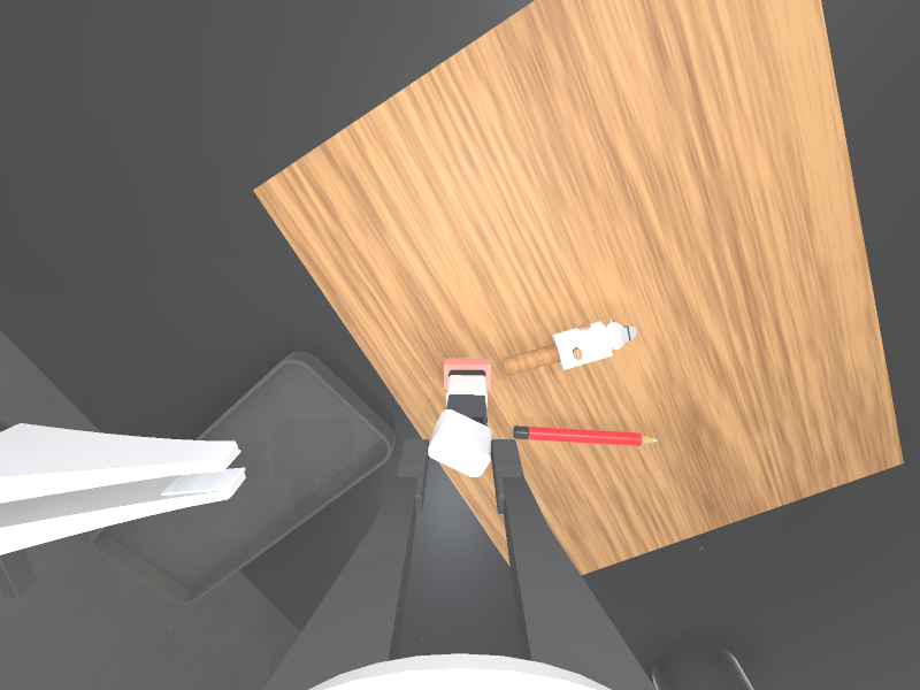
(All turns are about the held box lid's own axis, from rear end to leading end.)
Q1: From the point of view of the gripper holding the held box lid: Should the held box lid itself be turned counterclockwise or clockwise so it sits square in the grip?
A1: counterclockwise

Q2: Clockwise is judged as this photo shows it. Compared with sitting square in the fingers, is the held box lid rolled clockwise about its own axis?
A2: yes

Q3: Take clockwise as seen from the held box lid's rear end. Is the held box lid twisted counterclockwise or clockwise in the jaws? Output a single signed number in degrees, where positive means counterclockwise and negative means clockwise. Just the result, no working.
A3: -26

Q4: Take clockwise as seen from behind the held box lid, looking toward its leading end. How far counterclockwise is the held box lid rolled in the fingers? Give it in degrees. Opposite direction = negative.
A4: -26
